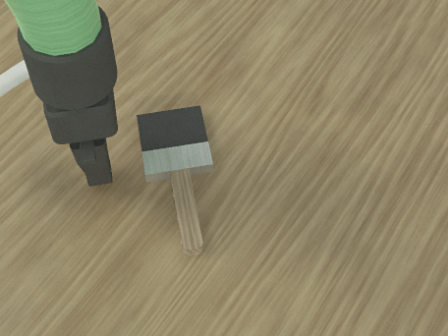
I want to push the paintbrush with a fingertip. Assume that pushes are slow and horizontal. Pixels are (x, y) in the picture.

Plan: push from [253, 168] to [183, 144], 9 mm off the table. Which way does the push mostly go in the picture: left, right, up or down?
left

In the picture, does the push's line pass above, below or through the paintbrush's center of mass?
Above it

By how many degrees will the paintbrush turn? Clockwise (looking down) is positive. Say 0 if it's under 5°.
-15
